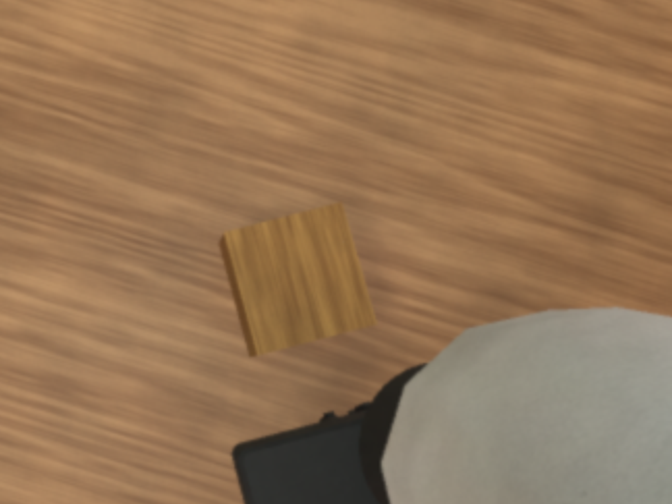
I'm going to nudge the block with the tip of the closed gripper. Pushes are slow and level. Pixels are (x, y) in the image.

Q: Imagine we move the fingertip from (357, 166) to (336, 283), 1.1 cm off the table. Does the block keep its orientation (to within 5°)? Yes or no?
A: No
